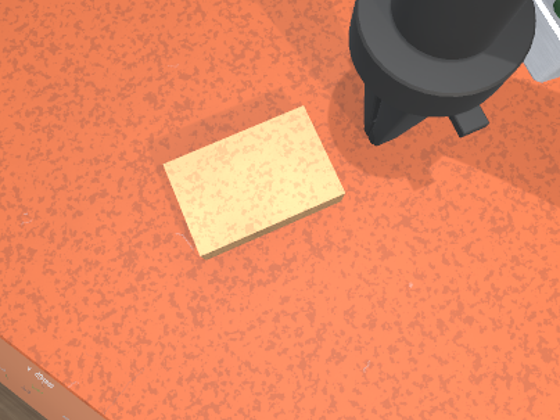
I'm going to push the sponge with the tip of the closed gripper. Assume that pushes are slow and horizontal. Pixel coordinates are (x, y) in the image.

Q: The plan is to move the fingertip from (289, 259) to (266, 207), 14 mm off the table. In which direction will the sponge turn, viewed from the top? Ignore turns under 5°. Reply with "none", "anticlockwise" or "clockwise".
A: none
